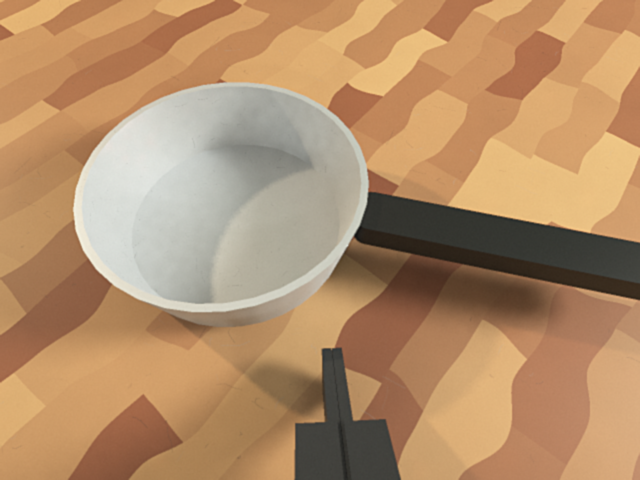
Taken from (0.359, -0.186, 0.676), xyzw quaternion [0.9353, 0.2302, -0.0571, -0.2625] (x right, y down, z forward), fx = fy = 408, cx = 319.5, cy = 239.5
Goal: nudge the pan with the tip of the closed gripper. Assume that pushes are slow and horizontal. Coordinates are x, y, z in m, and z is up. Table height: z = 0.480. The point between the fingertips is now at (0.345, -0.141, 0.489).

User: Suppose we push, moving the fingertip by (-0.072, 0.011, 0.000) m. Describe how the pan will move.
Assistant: It slides, and turns clockwise by about 25° (seen from above).

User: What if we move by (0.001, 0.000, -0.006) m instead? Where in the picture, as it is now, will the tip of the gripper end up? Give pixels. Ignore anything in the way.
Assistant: (333, 372)
